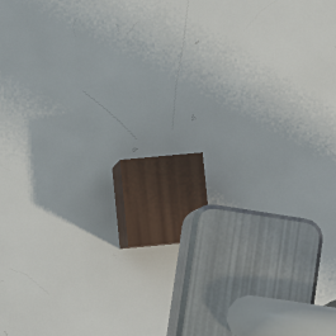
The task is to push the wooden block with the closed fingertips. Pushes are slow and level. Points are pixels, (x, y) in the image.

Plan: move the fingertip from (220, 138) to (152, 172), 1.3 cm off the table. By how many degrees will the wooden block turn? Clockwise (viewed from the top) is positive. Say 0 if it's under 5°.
-32
